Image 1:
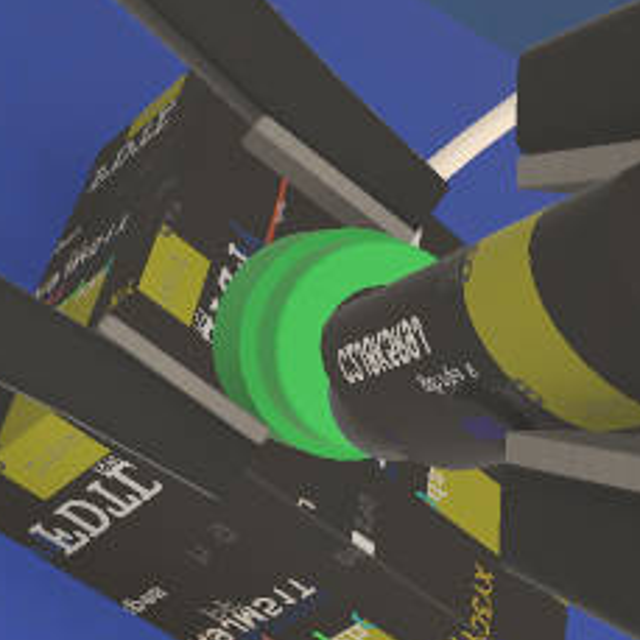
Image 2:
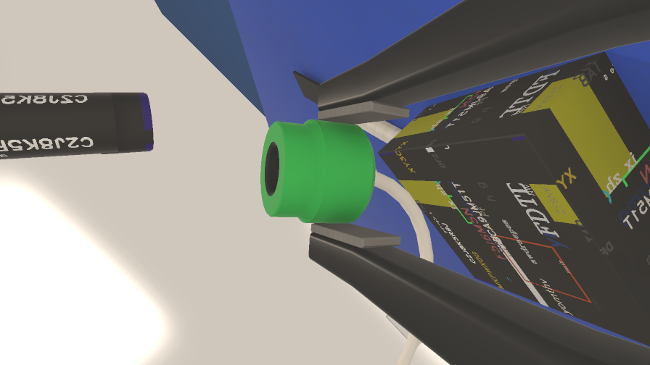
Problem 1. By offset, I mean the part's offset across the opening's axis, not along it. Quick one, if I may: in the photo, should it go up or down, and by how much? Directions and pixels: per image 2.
Down, 9 mm
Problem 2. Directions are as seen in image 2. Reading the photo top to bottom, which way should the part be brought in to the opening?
Toward the bottom
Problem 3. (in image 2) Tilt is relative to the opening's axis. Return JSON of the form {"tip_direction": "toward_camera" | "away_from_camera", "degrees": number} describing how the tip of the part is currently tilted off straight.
{"tip_direction": "away_from_camera", "degrees": 6.7}
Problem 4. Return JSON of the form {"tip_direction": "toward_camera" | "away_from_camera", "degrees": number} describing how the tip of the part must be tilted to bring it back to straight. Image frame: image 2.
{"tip_direction": "toward_camera", "degrees": 6.7}
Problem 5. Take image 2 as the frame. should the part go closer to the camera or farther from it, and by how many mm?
farther from the camera, 6 mm
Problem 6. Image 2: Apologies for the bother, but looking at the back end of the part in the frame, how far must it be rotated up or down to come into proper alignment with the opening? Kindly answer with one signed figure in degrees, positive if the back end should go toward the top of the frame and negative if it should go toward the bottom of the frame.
+8.3°
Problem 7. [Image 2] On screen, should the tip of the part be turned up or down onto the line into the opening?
down
